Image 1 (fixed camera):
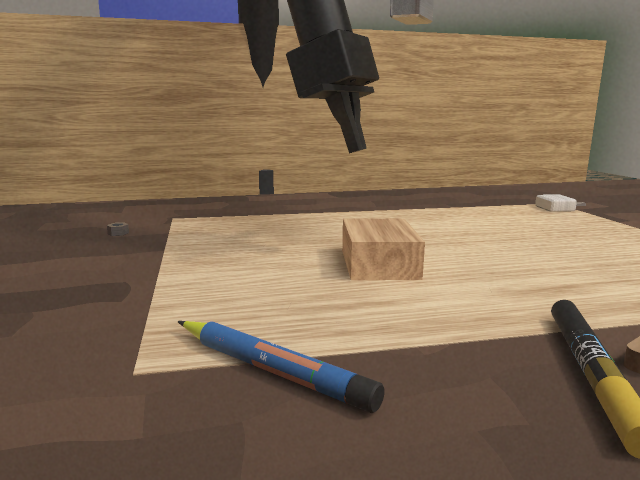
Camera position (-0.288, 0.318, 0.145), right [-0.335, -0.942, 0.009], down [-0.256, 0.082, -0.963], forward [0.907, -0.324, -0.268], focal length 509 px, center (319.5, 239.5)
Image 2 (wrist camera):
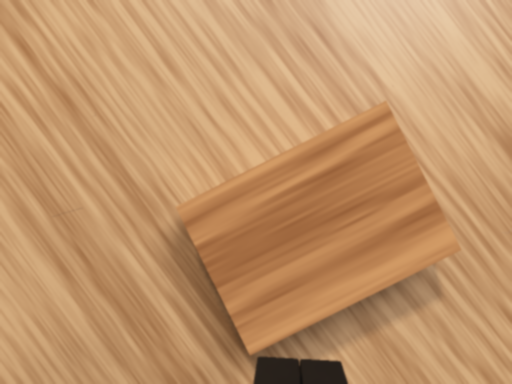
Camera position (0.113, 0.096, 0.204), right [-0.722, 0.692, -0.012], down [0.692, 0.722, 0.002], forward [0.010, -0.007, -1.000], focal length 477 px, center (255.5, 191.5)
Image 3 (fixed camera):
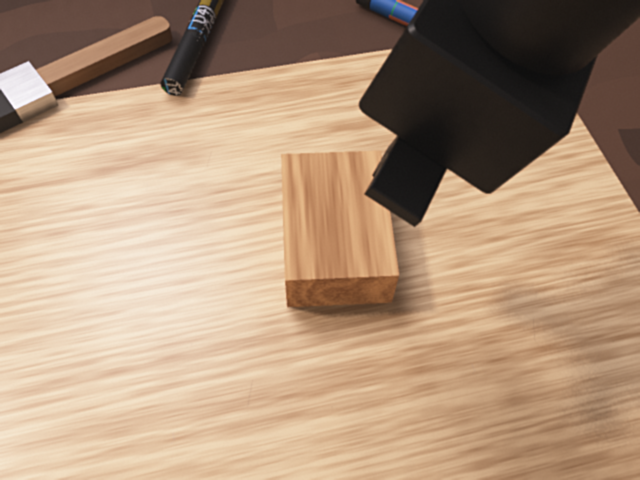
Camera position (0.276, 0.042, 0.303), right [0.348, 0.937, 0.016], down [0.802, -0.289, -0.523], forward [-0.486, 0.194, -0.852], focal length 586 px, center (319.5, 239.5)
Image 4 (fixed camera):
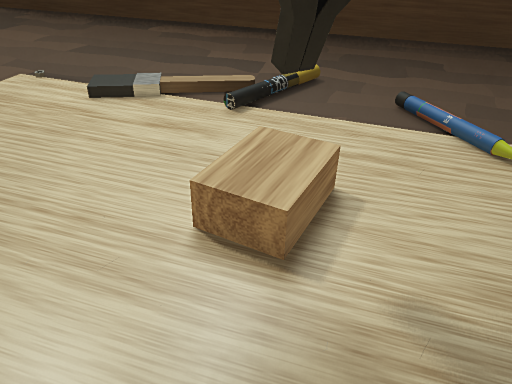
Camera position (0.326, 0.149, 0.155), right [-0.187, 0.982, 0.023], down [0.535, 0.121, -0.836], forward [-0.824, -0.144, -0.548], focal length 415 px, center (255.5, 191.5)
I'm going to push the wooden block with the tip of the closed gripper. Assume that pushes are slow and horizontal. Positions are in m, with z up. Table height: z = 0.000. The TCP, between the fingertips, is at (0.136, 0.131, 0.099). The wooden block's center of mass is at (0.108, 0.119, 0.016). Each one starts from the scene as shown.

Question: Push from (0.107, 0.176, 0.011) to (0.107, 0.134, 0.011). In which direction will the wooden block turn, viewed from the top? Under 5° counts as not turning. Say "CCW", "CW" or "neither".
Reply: neither

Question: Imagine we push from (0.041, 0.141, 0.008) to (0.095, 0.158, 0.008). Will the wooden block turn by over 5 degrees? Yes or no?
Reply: Yes

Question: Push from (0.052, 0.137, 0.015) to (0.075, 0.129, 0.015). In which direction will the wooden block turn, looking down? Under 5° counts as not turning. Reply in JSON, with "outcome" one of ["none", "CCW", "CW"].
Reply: {"outcome": "none"}

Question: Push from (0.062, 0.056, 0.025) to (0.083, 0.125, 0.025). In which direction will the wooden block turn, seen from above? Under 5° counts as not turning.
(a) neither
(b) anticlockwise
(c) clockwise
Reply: c

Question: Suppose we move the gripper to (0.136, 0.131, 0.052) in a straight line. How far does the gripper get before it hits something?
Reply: All the way

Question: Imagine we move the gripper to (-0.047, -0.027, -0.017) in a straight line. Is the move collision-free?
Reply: No.

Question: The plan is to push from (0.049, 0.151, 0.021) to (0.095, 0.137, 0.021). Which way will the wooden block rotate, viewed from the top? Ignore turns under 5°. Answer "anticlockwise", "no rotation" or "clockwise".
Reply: clockwise

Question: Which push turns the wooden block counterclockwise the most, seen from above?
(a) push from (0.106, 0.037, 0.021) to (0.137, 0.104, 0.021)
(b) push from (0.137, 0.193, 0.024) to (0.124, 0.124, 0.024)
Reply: (a)

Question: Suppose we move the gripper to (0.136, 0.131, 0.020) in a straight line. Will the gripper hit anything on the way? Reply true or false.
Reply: true

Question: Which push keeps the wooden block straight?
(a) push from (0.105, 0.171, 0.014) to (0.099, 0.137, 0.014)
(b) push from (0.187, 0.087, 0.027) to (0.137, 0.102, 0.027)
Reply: (b)
